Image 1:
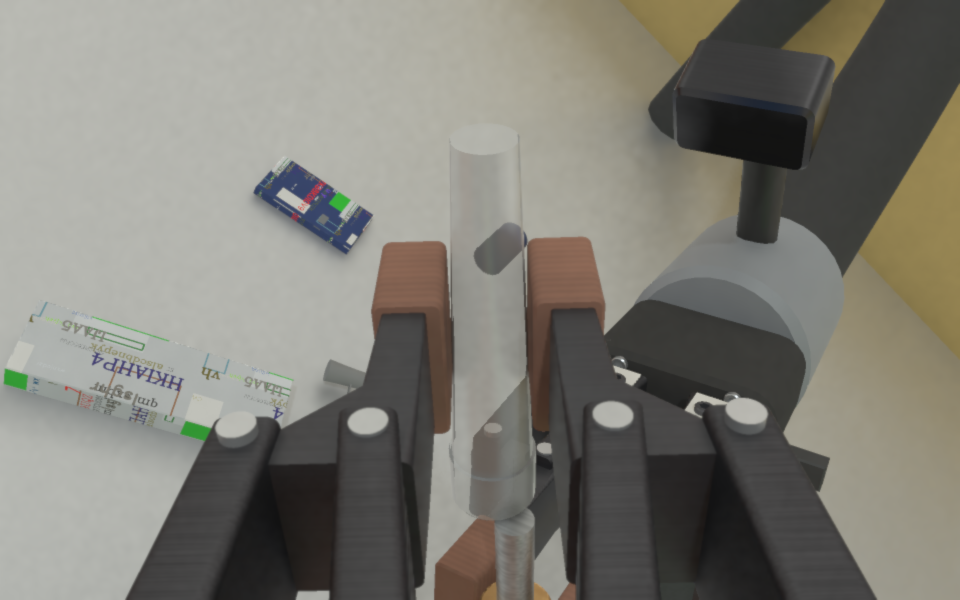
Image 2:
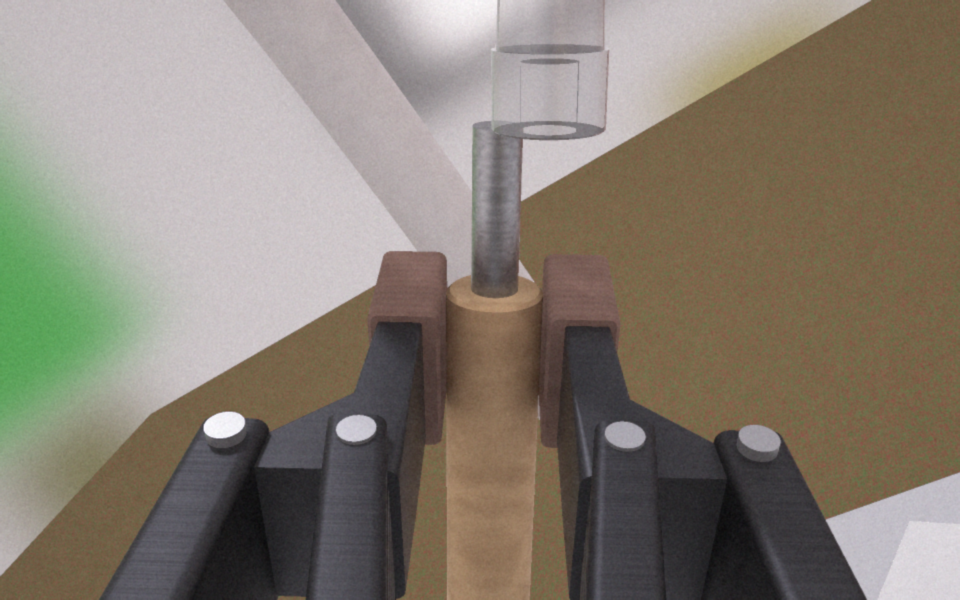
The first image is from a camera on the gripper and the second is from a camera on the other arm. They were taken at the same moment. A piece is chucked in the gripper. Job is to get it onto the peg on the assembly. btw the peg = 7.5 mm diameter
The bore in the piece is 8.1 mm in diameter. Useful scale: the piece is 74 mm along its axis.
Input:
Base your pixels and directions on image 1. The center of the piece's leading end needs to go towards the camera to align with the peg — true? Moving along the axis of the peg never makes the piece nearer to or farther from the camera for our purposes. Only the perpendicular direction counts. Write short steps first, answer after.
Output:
Image 1: leading end at (493, 488), peg at (514, 520)
Image 2: leading end at (548, 130), peg at (497, 125)
Let g be the gap along the axis, d the offset away from image 1's camera, and s the offset to the right in image 1
s ≈ -3.9 mm
In image 1 it looks 6.0 mm out along the axis: 0.66 g + 0.75 d + 0.01 s = 6.0
In image 2 it looks -0.5 mm out along the axis: 0.98 g - 0.18 d - 0.1 s = -0.5
Solving: g = 0.5 mm, d = 7.6 mm
Answer: yes

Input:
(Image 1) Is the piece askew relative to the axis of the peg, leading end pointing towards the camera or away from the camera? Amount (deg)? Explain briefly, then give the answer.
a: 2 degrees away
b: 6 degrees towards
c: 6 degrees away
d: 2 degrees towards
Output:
If it were straight, the piece would be seen about 43° from end-on
It's seen about 41° from end-on
Its tail end leans 43 - 41 = 2° towards the camera, so its leading end points away from the camera
Answer: a

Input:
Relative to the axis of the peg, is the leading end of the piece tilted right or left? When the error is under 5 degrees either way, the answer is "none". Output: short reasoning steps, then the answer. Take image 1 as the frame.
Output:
Leading end at (493, 488)
50 mm back along its center line: (487, 276)
If it were straight, that would be at (486, 269)
The difference has a component of 1.0 px right
At about 6.27 px/mm, that's 1.0 / 6.27 = 0.2 mm
Its tail end leans asin(0.2 / 50) = 0° that way
Answer: none

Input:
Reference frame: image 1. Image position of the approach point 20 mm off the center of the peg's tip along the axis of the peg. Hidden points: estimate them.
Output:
(513, 441)

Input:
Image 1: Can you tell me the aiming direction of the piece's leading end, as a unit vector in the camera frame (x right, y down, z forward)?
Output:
[0.03, 0.80, 0.60]

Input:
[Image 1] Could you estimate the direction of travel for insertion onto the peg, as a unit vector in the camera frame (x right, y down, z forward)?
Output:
[0.03, 0.83, 0.56]

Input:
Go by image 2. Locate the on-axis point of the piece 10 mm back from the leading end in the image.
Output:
(549, 57)

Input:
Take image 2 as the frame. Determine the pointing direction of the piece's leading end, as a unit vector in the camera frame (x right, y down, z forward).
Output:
[0.01, 0.93, 0.36]

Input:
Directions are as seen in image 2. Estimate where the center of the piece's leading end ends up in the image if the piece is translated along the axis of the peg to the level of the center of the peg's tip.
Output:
(548, 133)

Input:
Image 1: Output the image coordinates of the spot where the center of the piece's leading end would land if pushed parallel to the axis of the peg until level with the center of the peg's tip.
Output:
(493, 489)

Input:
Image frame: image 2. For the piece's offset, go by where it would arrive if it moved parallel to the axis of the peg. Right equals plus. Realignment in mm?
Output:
-7.3 mm
